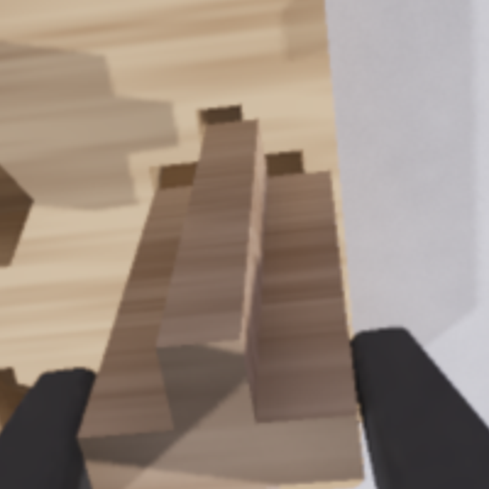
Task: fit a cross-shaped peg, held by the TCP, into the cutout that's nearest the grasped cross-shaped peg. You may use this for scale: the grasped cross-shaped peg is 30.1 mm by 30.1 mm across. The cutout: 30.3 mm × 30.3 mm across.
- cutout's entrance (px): (228, 178)
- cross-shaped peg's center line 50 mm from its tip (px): (227, 391)
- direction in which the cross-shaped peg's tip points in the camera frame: [0.06, -0.41, 0.91]
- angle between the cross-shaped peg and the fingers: 4°
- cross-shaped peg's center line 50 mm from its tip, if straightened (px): (247, 390)
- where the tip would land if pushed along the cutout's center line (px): (245, 153)
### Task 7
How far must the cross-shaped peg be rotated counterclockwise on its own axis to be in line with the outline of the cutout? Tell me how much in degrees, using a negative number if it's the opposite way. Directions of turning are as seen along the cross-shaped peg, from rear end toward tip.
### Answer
-1
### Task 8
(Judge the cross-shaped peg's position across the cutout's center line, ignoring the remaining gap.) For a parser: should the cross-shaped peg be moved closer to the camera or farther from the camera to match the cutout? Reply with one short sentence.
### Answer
It should be moved farther from the camera.
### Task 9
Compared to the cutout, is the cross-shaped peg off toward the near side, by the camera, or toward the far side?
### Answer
Toward the near side, 5.5 mm.
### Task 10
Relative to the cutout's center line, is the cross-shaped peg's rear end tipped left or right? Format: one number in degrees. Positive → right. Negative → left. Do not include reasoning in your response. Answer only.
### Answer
-3
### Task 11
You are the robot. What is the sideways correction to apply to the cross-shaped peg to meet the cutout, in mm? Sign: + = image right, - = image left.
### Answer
-3.2 mm
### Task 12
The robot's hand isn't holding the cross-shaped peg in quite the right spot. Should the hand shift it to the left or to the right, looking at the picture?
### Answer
It should shift it to the left.
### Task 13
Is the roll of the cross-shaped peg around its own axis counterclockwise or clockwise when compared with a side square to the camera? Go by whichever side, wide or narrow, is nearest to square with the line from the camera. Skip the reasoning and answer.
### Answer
counterclockwise
